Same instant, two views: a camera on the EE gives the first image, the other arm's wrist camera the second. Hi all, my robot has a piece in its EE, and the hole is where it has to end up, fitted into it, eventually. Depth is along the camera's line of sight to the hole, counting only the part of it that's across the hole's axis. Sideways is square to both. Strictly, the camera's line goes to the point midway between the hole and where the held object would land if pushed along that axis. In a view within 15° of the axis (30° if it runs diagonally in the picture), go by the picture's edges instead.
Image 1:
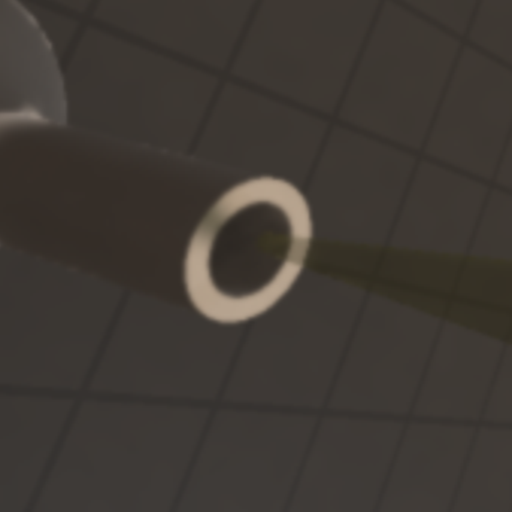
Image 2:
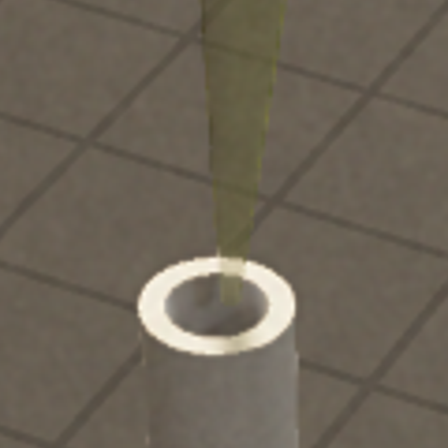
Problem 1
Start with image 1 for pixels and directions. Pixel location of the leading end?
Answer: (263, 242)
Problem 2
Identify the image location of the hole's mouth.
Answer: (251, 249)
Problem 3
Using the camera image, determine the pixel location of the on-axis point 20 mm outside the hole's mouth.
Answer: (389, 291)
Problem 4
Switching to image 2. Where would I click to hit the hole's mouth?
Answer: (216, 305)
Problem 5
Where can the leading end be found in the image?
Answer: (230, 300)
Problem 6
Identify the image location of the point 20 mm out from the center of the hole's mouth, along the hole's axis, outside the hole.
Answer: (208, 132)
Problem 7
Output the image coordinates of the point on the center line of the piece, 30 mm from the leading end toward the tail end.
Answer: (241, 33)
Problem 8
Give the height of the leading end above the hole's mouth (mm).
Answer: 0.2 mm
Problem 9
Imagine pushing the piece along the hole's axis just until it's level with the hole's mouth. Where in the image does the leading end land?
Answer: (230, 302)
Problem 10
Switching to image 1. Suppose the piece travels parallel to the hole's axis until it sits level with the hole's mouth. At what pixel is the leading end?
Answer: (262, 241)
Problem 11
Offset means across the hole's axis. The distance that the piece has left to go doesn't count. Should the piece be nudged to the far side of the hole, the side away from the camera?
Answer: No
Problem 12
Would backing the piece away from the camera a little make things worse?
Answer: Yes
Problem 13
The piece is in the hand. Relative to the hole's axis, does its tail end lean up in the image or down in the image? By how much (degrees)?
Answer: Up, 2.5 degrees
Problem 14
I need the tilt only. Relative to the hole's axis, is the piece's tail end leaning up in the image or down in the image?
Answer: Up
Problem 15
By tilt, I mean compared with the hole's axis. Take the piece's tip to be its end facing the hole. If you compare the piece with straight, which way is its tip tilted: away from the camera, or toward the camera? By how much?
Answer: Toward the camera, 3.3 degrees
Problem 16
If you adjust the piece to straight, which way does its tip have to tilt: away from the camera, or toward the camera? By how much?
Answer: Away from the camera, 3.3 degrees
